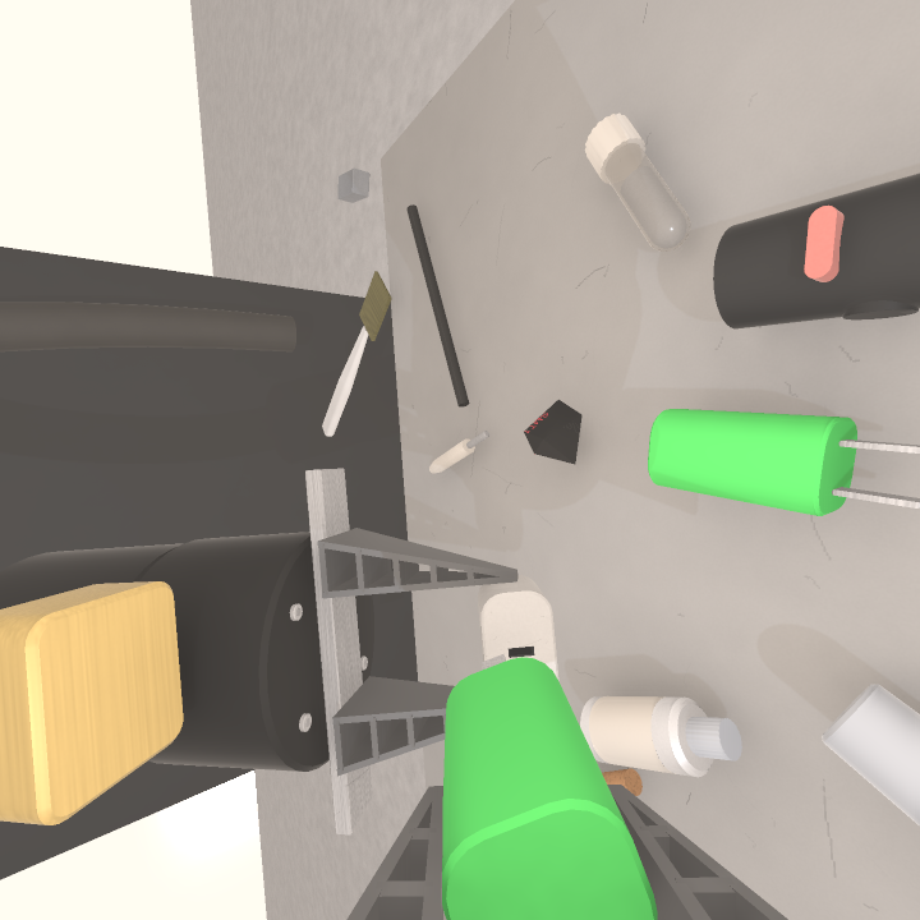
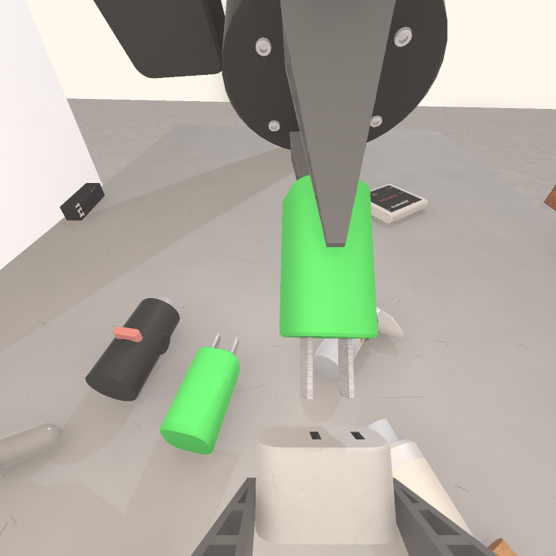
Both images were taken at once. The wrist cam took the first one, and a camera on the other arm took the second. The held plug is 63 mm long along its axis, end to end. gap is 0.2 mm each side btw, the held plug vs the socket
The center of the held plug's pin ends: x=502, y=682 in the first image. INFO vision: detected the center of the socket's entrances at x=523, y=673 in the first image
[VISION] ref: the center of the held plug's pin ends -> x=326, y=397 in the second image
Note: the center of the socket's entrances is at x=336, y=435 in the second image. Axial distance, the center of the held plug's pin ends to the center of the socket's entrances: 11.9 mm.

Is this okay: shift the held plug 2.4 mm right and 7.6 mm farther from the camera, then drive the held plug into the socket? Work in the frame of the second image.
Not yet. Roll the held plug 16 deg clockwise, as seen from its rear end. Then make that move, and push it straight in.
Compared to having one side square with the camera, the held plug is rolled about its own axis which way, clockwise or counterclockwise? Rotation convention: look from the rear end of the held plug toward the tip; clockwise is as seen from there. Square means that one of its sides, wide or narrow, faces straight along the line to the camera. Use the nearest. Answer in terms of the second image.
counterclockwise
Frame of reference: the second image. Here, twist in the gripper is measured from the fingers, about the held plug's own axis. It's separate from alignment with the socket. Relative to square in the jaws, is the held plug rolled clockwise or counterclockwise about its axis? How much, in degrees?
counterclockwise, 21 deg
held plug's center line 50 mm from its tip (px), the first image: x=533, y=830
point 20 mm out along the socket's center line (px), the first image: x=534, y=708
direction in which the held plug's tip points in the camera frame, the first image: [-0.01, -0.01, 1.00]
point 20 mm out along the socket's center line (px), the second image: x=333, y=366
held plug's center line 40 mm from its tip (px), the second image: x=324, y=263
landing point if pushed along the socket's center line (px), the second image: x=328, y=443
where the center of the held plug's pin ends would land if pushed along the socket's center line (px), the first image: x=498, y=663
